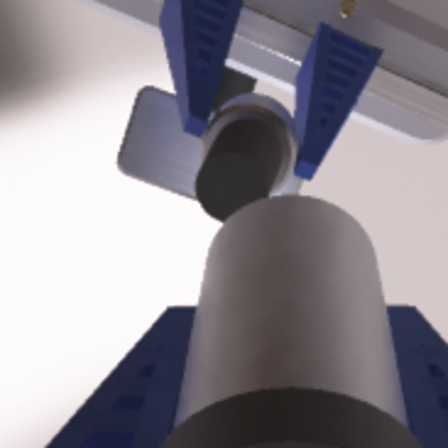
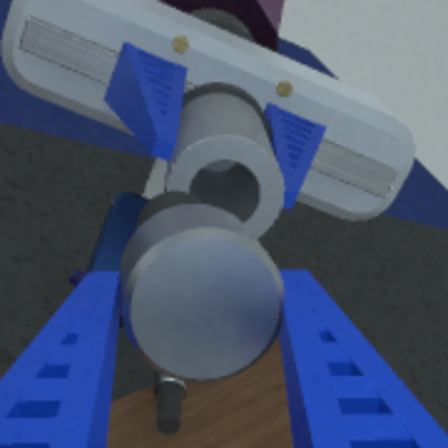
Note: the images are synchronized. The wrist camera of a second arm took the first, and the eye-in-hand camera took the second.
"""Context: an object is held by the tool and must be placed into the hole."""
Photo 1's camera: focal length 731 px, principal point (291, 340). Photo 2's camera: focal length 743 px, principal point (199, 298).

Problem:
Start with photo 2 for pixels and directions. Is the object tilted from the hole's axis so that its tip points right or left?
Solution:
left

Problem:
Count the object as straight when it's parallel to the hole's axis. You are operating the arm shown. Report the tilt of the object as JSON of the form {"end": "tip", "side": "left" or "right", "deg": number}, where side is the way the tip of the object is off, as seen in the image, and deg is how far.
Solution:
{"end": "tip", "side": "left", "deg": 6}

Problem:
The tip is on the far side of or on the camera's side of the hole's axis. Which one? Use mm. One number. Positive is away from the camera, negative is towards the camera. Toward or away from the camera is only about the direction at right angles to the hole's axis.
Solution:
-3.7

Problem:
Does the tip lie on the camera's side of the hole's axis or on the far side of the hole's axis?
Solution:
camera's side

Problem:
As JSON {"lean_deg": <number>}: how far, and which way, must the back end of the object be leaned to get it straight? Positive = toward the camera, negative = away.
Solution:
{"lean_deg": -7}

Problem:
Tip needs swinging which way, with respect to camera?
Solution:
Toward the camera.
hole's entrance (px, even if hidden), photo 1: (291, 273)
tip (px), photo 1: (231, 189)
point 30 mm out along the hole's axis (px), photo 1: (291, 189)
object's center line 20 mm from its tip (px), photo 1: (243, 163)
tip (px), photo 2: (174, 227)
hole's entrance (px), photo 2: (224, 194)
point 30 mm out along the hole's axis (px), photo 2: (232, 248)
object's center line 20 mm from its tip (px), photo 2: (185, 257)
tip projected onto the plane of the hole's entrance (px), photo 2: (176, 180)
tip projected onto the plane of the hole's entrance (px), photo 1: (219, 267)
